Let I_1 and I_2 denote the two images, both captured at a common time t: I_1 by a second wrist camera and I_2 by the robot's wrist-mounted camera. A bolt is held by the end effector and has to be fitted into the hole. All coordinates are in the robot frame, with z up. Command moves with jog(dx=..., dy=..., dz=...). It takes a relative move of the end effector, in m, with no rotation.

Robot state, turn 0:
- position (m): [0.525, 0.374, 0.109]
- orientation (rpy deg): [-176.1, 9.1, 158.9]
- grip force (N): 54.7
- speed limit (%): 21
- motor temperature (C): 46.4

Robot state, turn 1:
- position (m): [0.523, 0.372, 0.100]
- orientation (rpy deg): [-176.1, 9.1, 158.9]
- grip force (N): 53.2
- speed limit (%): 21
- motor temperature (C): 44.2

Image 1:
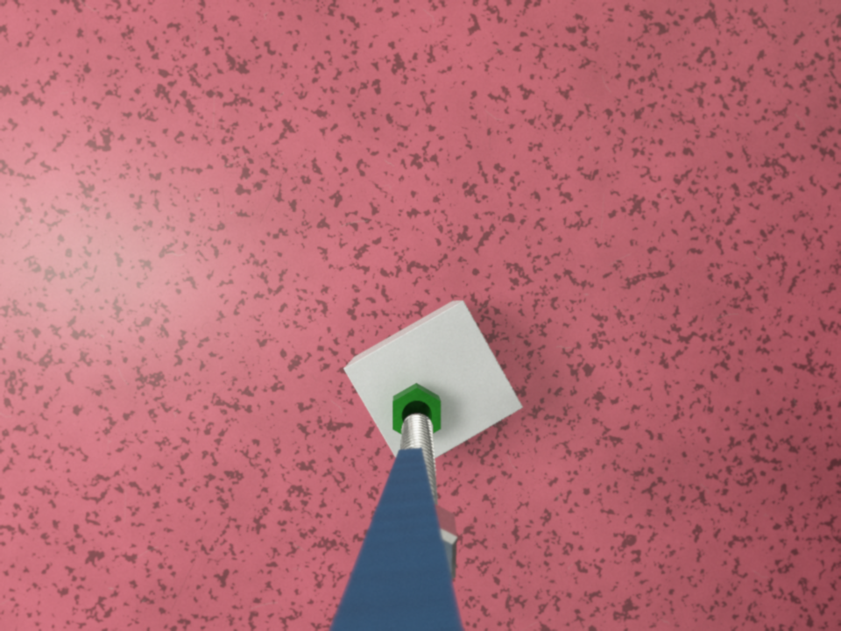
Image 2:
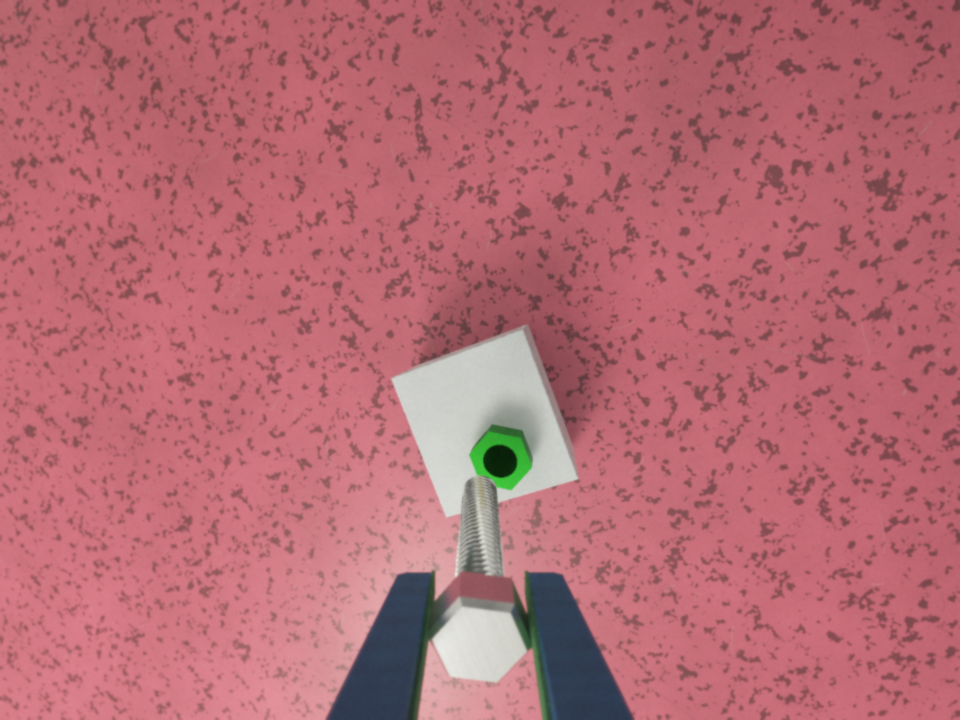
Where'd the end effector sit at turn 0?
[0.525, 0.374, 0.109]
